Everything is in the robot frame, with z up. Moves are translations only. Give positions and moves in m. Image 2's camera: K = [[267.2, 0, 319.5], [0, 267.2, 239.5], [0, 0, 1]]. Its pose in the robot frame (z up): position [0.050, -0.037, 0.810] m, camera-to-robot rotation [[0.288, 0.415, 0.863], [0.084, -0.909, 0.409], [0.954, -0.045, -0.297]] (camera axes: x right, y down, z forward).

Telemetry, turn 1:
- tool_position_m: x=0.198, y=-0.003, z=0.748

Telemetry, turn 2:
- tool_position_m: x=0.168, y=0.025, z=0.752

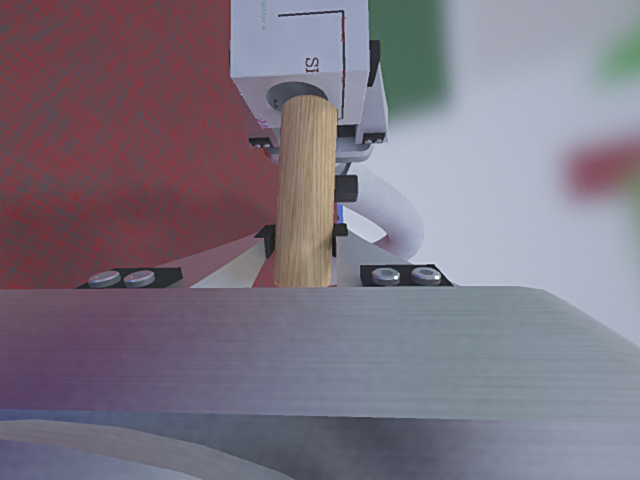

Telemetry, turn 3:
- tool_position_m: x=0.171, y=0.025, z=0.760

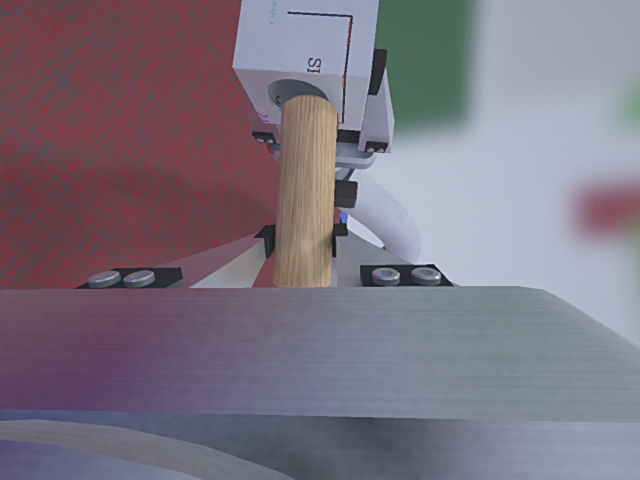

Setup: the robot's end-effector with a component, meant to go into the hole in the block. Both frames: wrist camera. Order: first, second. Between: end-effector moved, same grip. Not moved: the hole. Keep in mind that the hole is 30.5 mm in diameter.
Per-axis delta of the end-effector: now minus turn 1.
x=-0.027, y=0.028, z=0.012
